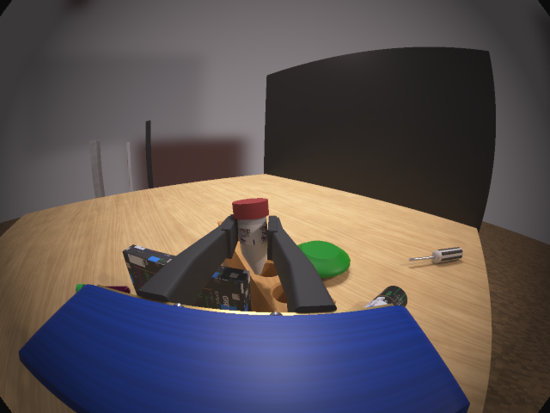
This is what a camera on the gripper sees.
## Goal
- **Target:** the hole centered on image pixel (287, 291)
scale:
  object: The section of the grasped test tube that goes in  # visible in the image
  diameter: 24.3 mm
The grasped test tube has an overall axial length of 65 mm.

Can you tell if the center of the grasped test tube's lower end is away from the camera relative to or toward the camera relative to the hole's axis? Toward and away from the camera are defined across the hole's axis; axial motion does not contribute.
away

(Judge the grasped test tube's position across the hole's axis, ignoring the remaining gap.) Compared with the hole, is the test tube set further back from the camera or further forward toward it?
Further back

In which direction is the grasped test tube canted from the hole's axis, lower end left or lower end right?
right

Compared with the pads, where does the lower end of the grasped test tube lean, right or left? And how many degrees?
right, 6°

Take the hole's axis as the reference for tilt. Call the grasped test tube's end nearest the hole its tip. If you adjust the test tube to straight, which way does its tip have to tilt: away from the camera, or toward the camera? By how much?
Away from the camera, 7 degrees

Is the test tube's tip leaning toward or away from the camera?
It's leaning toward the camera.
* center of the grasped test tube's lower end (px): (257,273)
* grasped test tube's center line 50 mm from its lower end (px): (251,218)
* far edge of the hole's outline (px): (286,282)
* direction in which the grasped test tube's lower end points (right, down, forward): [0.08, 0.98, 0.18]
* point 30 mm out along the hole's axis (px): (289,262)
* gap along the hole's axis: 8.6 mm
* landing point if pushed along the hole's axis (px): (257,280)
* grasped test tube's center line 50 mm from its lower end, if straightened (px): (257,221)
